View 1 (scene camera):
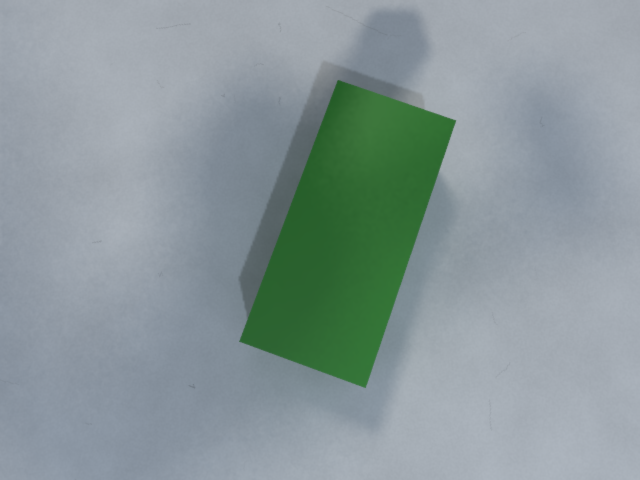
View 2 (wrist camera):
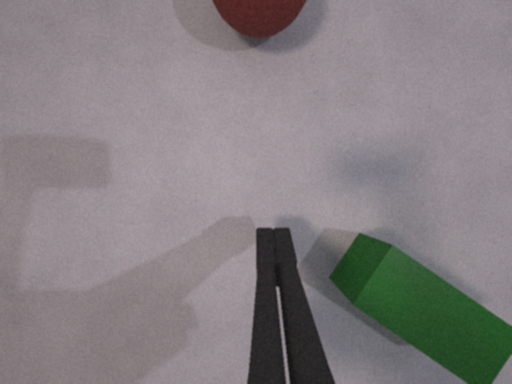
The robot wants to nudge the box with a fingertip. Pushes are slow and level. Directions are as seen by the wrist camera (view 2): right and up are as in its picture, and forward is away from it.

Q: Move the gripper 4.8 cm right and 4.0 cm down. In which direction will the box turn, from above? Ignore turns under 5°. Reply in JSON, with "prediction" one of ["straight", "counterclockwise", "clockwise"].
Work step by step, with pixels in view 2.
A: The push goes from [272, 240] to [363, 315].
In view 2, it goes mostly right.
The center of mass is at [412, 302]. Projected to the push's height, it's at [423, 309].
The push's line passes below the center of mass.
Pushing right, below the center of mass, turns it counterclockwise.
Answer: {"prediction": "counterclockwise"}

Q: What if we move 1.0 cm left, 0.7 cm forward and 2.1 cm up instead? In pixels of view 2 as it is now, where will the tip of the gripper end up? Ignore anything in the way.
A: [254, 201]

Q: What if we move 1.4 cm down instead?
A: [272, 267]

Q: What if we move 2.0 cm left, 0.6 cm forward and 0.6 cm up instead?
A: [236, 227]
